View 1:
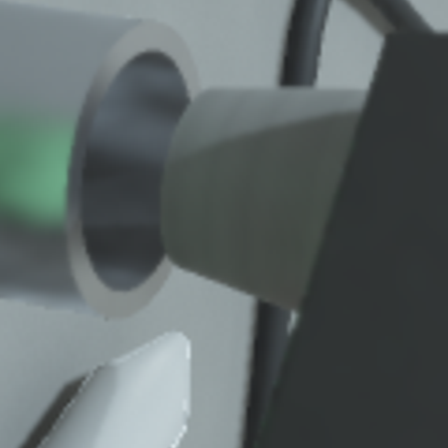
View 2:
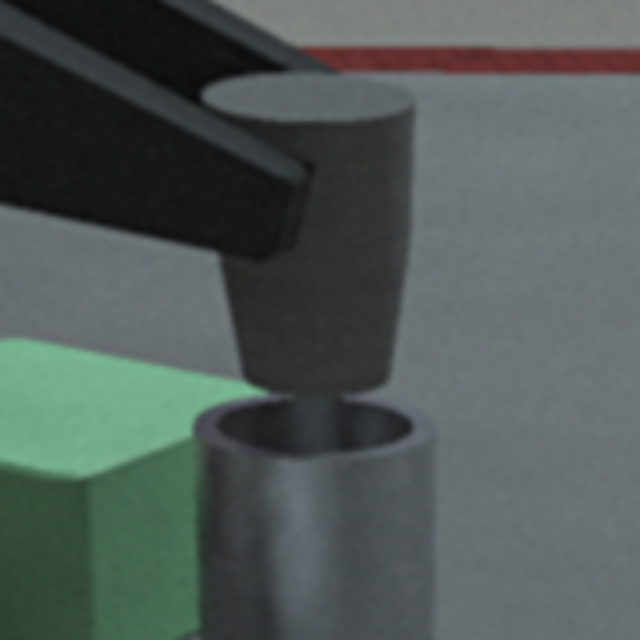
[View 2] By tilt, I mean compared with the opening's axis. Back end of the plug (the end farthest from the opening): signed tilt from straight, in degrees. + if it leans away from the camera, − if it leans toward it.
-2°
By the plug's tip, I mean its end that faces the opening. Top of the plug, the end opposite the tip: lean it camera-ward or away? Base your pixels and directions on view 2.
Away
